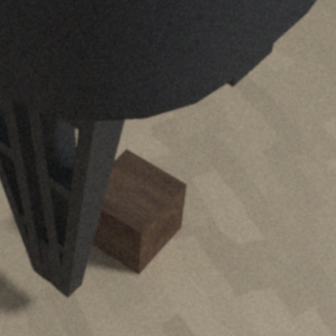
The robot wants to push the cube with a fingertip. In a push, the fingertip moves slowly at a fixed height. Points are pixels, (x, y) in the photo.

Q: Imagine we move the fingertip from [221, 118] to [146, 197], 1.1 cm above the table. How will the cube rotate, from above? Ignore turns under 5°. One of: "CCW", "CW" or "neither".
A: neither
